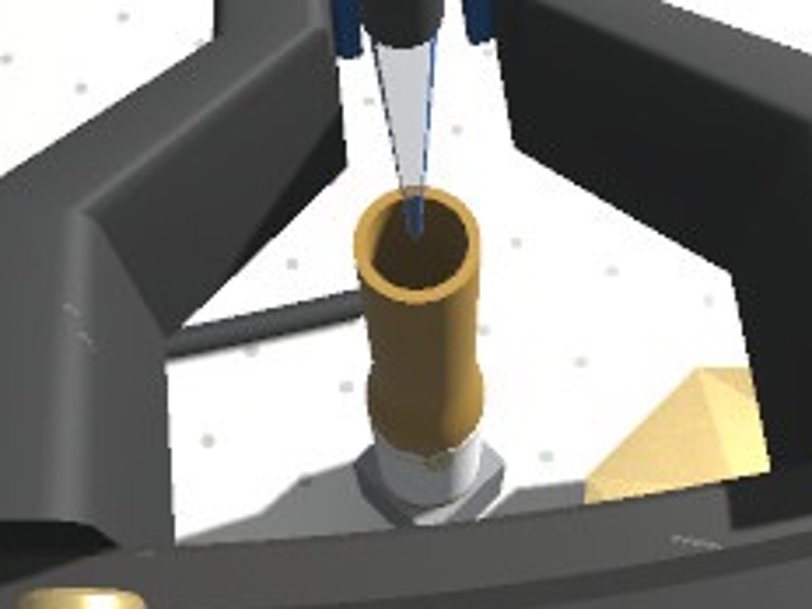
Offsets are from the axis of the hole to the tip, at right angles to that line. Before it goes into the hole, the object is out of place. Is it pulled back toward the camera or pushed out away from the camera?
Pulled back
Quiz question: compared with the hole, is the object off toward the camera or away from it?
Toward it
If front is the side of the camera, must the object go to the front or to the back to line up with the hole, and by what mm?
To the back, 3 mm.
